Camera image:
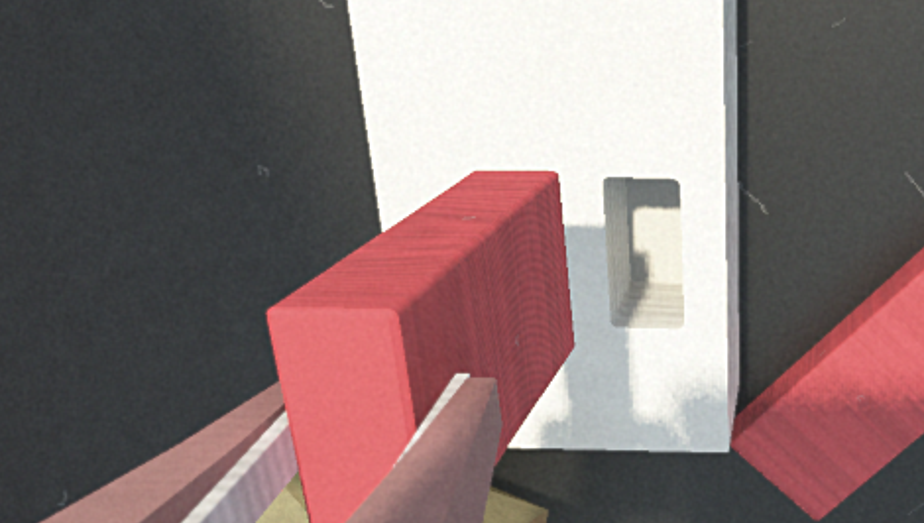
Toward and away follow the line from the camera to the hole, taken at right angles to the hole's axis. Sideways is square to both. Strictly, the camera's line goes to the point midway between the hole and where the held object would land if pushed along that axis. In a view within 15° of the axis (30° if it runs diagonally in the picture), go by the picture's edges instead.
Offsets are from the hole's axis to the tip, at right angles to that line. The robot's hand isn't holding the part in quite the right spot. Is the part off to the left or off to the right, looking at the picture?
It's off to the left.

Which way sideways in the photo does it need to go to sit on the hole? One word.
right

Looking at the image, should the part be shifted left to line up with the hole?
No

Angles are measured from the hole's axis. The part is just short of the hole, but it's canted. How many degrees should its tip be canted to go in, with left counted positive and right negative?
+3°

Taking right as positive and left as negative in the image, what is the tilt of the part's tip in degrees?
3°

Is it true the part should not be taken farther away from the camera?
No

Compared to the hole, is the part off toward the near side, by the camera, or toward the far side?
Toward the near side, 2.8 mm.

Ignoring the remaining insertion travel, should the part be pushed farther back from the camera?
Yes.

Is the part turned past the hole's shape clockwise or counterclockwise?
counterclockwise

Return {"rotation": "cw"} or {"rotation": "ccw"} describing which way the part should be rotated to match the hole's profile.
{"rotation": "cw"}

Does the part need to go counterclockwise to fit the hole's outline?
No
